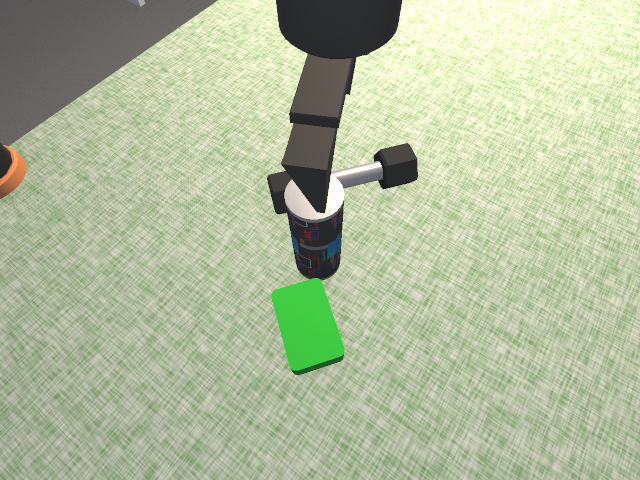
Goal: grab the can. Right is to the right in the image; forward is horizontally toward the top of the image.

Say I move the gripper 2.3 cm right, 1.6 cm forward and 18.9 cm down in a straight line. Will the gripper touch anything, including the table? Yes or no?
Yes
